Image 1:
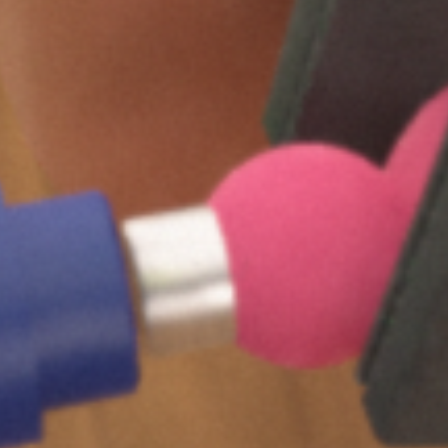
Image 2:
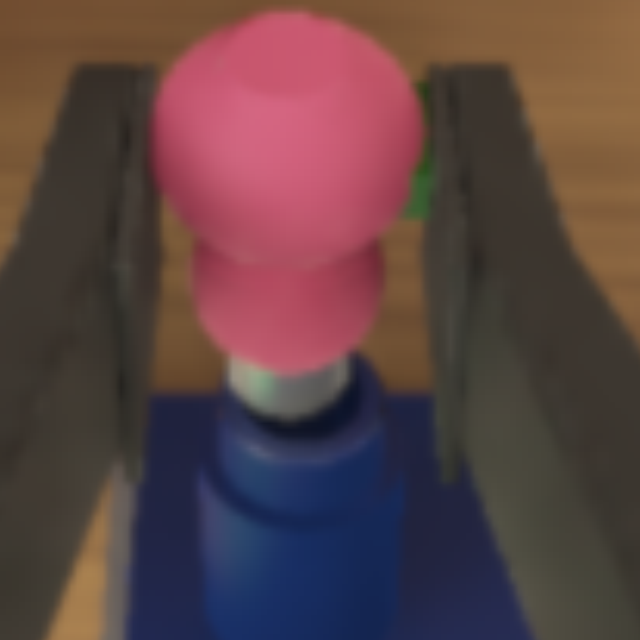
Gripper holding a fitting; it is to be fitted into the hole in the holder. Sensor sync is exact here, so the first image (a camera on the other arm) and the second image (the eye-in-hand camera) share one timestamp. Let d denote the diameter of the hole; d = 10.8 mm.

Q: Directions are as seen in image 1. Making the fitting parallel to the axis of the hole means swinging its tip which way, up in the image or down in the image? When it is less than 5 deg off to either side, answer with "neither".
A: neither
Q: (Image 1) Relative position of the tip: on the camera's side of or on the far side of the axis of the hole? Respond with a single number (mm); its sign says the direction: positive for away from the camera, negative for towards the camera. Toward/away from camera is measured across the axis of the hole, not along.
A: +2.1
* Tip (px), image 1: (133, 290)
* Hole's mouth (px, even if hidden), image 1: (120, 291)
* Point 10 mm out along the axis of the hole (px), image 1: (256, 264)
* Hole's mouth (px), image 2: (302, 394)
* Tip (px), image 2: (287, 372)
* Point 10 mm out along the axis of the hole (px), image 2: (302, 318)
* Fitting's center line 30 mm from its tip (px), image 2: (287, 125)
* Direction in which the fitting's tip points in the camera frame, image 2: [0.00, 0.70, 0.72]
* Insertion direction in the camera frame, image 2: [0.00, 0.70, 0.71]
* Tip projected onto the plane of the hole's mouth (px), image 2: (287, 380)
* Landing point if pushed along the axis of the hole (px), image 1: (117, 293)
